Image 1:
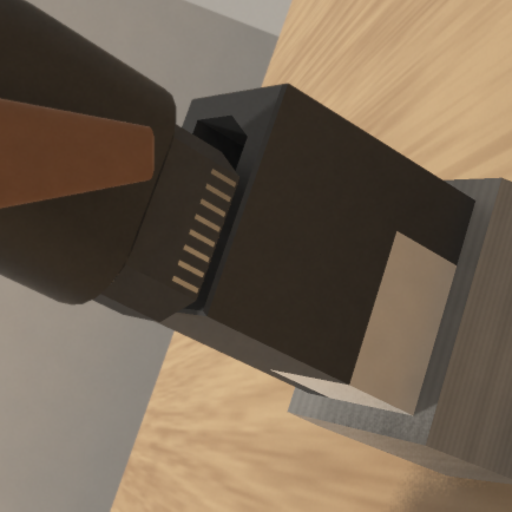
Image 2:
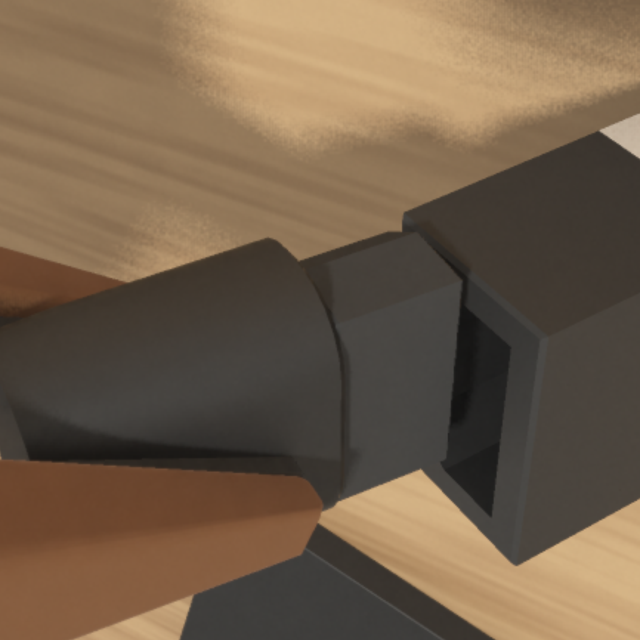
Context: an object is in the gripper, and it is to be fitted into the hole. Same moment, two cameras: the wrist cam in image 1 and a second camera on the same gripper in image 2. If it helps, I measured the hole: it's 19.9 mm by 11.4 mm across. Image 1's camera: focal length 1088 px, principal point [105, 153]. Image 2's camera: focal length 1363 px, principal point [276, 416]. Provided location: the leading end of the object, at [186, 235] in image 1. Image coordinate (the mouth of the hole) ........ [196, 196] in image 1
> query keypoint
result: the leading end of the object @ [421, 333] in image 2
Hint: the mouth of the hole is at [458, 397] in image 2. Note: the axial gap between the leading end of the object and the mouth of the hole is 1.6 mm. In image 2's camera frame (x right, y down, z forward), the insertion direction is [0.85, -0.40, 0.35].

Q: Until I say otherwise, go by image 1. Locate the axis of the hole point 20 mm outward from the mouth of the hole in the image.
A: [49, 116]
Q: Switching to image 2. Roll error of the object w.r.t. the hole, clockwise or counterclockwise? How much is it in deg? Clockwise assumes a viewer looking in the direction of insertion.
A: Clockwise, 1°
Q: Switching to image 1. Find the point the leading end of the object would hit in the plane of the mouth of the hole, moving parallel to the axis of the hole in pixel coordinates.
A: [197, 241]
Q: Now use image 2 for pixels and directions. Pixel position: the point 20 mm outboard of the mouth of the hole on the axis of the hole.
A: [252, 497]
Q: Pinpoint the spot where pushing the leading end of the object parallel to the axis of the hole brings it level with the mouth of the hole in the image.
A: [437, 326]
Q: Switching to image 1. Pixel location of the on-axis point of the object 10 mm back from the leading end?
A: [116, 197]
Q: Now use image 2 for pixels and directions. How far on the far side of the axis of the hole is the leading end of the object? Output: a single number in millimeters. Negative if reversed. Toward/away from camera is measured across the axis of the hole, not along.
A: -2.0
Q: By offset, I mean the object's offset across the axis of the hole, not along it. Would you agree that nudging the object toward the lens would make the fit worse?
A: Yes
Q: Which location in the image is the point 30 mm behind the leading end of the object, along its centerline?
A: [75, 458]
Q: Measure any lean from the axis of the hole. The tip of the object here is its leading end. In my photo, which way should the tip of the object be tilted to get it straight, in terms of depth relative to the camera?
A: Away from the camera
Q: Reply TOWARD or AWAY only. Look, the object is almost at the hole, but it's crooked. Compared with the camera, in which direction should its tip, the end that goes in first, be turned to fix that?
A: AWAY
